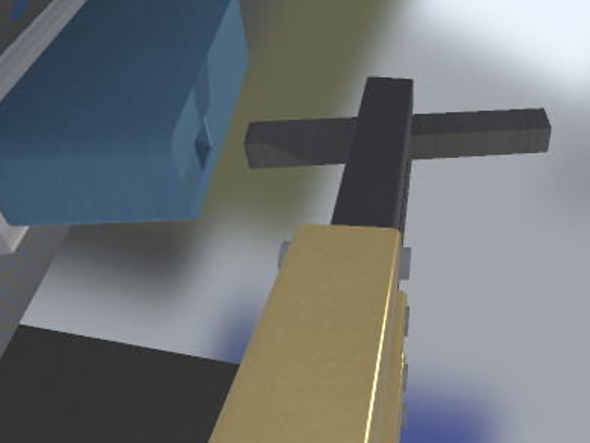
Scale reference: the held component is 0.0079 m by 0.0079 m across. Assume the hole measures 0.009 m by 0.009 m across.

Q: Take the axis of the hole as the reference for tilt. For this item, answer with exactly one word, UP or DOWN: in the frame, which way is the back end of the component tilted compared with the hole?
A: UP
